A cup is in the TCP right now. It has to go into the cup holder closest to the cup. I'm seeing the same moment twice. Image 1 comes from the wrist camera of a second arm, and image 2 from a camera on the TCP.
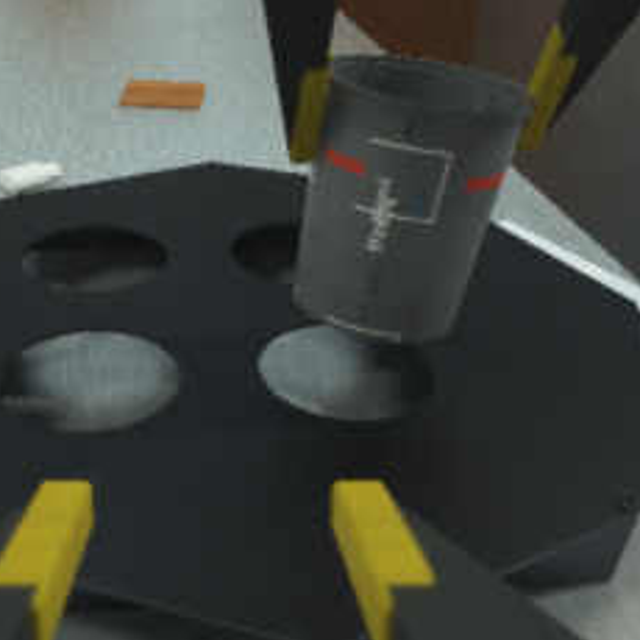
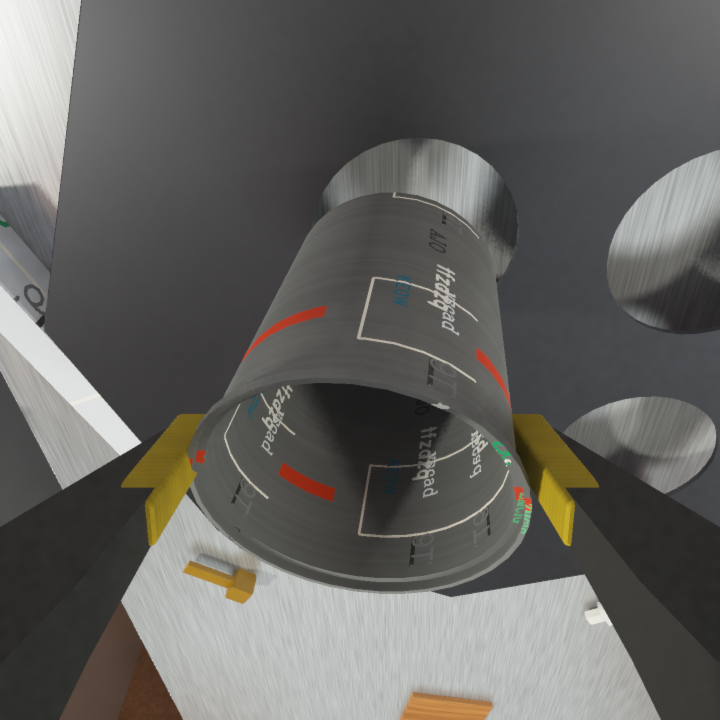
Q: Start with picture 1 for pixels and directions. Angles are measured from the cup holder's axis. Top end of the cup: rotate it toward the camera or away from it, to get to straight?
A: Toward
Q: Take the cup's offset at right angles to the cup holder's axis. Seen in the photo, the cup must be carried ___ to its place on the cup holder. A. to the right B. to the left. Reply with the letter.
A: B
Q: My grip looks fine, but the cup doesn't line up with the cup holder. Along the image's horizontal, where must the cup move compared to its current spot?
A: To the left of it.
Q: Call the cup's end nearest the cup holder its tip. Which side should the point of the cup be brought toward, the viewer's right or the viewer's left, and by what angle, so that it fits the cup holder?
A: The viewer's right, 4°
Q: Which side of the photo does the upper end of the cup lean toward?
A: The right.
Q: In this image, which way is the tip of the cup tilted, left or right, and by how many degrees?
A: Left, 4 degrees
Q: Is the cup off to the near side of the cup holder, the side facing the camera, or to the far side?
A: far
